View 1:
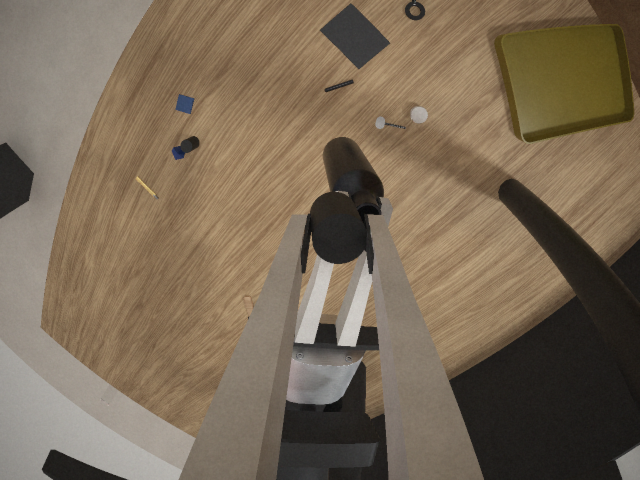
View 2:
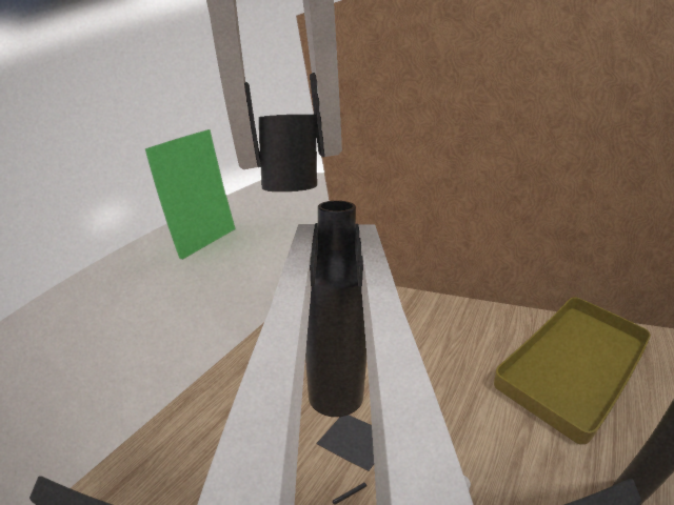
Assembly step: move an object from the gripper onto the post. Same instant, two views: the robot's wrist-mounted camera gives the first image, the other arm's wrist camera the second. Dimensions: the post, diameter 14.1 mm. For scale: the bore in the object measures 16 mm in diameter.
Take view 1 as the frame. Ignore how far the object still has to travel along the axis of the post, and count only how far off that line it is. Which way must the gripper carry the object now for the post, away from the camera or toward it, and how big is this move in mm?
Away from the camera, 9.9 mm.
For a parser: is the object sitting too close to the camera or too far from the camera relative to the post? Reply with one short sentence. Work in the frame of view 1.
It is too close to the camera.
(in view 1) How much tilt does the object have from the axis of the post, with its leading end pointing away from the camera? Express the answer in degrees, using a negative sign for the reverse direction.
5
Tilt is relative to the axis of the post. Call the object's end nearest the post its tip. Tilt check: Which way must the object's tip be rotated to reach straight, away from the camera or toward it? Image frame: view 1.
The tip must be rotated 5° toward the camera.
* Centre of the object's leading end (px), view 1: (333, 213)
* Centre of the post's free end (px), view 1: (367, 216)
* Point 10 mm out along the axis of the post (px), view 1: (371, 226)
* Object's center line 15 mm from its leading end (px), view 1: (336, 227)
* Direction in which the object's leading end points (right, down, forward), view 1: [-0.06, -0.46, 0.89]
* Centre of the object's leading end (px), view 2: (289, 187)
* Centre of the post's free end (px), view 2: (336, 205)
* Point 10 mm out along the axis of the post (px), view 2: (336, 179)
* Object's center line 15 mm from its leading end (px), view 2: (288, 146)
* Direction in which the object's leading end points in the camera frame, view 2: [0.01, 0.93, 0.37]
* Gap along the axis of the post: 6.6 mm
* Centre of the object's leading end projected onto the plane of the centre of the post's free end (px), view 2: (290, 204)
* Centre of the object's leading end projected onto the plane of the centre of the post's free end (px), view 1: (331, 207)
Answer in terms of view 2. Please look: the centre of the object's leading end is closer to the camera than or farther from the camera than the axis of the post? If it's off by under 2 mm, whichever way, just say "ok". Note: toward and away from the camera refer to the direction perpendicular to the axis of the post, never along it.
Farther
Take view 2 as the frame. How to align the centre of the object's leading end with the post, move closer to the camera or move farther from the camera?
Closer
